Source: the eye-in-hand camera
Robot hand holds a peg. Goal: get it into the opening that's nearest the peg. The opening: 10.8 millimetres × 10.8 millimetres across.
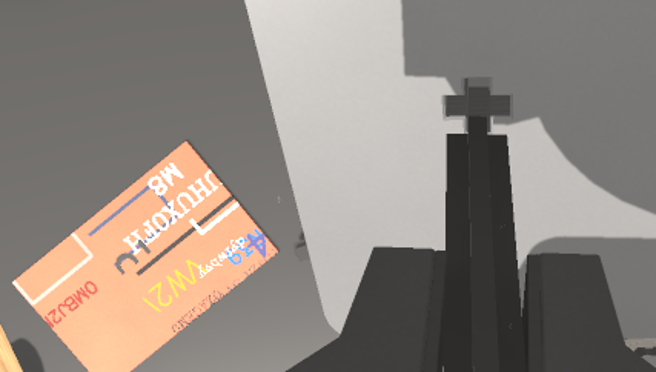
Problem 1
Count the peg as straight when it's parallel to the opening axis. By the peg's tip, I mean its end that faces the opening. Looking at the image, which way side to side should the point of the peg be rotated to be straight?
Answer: Right
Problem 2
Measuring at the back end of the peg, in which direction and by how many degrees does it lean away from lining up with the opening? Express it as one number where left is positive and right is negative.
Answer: -2.0°
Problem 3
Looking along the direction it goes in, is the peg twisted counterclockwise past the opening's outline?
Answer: No.
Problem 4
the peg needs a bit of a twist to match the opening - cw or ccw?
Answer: ccw
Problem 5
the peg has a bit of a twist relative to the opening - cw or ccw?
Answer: cw
